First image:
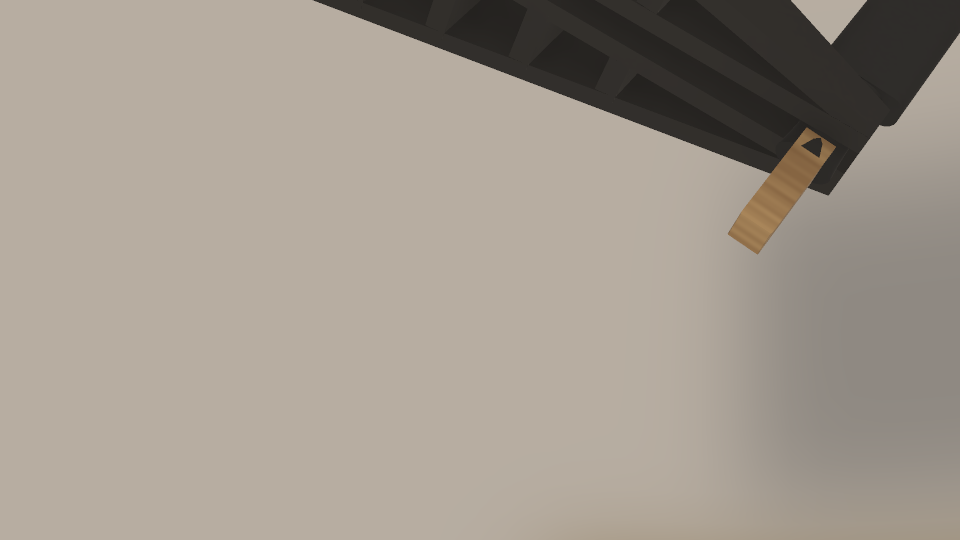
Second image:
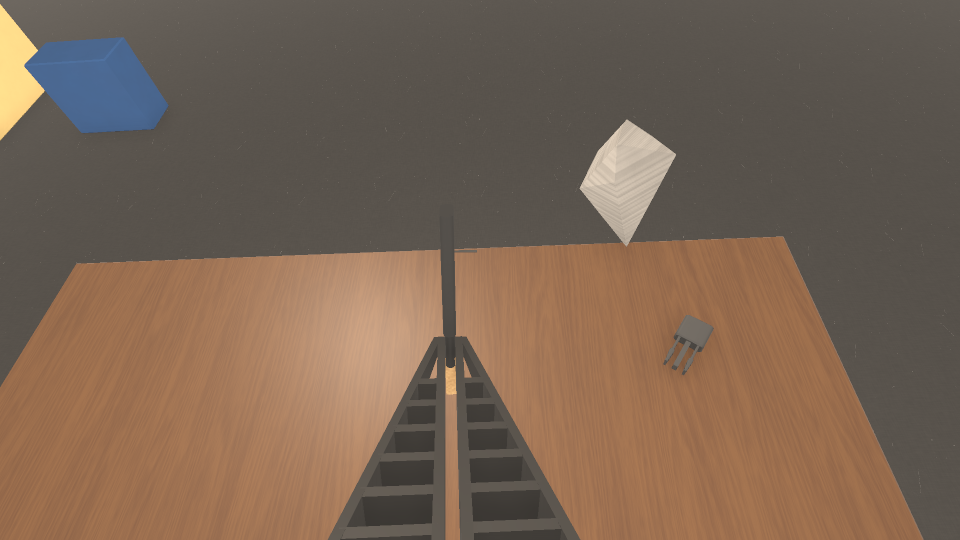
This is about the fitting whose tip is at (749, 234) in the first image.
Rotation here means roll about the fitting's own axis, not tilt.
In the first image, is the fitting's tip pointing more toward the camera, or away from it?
Toward
